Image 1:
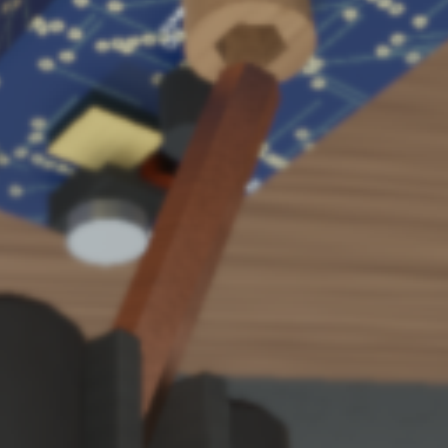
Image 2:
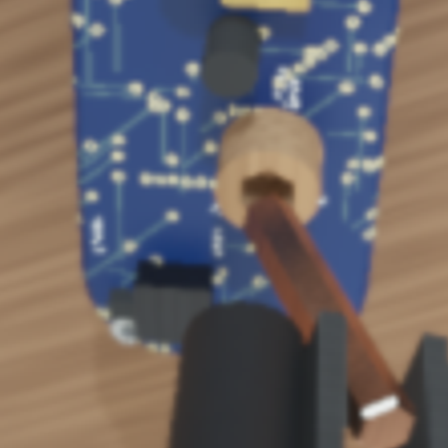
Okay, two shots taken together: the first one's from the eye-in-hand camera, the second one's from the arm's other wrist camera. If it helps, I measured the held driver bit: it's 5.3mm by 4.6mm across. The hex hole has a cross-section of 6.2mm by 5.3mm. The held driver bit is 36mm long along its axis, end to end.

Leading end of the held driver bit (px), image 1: (252,81)
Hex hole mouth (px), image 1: (250,46)
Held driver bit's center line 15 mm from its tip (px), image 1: (192,230)
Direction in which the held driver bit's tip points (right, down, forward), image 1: [0.34, -0.81, 0.49]
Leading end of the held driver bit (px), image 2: (267,216)
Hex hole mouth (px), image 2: (267,193)
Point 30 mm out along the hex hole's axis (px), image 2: (248,414)
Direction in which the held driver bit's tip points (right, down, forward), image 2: [-0.33, -0.38, 0.87]
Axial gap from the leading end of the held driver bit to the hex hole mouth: 4 mm
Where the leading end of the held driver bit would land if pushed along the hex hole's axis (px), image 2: (269,193)
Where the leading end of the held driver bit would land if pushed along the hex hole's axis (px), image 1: (248,46)
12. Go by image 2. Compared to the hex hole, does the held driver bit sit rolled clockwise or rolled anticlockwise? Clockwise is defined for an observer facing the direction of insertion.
Clockwise
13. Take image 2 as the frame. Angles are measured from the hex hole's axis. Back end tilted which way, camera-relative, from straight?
Toward the camera.
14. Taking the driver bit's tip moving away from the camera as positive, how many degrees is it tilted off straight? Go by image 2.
13°
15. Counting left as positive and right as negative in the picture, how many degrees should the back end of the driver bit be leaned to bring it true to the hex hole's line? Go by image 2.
17°
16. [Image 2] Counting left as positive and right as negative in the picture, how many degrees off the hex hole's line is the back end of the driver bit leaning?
-17°
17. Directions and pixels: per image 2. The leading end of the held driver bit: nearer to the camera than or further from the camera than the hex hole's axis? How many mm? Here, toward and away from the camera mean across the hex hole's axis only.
0 mm
